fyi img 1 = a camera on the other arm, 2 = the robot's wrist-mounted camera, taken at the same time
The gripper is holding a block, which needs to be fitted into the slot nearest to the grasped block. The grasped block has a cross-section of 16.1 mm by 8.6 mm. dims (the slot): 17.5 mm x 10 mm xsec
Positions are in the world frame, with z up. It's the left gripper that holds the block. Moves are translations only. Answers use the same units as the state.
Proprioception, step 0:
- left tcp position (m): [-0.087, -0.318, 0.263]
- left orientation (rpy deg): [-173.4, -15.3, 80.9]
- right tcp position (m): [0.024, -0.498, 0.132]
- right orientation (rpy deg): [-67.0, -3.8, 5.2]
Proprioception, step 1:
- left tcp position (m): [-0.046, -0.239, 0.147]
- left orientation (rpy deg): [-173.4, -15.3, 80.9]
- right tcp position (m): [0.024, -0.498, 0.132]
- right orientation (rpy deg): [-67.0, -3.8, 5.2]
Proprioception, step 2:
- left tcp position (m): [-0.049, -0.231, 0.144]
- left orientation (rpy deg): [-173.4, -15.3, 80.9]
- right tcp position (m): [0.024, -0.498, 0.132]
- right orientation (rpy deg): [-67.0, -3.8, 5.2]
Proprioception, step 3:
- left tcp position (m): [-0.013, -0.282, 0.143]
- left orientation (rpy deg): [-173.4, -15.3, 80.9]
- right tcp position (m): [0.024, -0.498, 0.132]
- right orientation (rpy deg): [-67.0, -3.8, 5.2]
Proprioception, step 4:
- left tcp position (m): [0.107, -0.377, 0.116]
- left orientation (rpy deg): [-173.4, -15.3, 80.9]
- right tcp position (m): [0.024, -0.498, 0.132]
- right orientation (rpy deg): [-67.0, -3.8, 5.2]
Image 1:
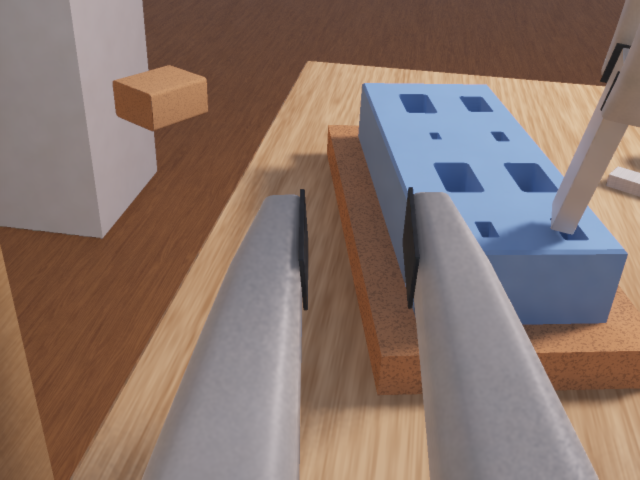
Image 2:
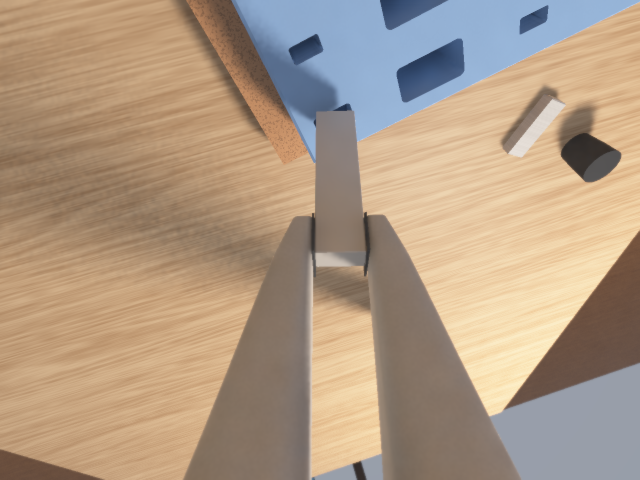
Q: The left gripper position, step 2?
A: [-0.049, -0.231, 0.144]
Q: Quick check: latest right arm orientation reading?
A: [-67.0, -3.8, 5.2]
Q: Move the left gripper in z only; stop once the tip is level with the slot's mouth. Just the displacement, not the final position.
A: [0.000, 0.000, -0.005]
